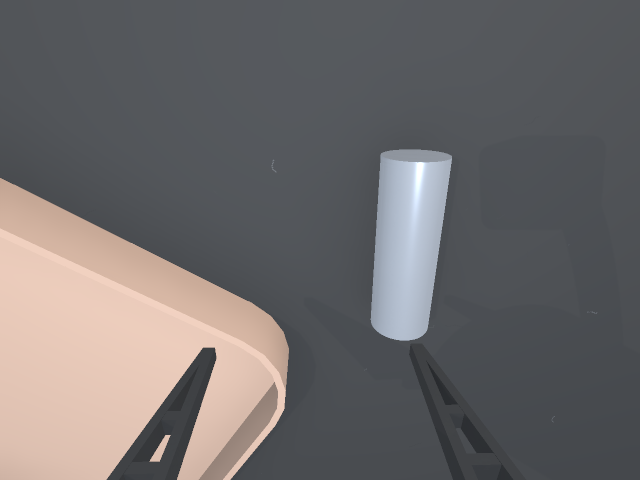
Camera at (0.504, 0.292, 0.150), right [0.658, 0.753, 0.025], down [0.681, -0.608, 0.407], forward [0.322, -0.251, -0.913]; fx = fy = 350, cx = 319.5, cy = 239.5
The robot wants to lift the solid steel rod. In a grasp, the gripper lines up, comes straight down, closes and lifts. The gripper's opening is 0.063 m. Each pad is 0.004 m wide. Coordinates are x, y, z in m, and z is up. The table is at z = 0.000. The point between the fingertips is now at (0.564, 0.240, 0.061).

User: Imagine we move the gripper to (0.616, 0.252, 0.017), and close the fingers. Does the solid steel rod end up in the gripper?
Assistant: No
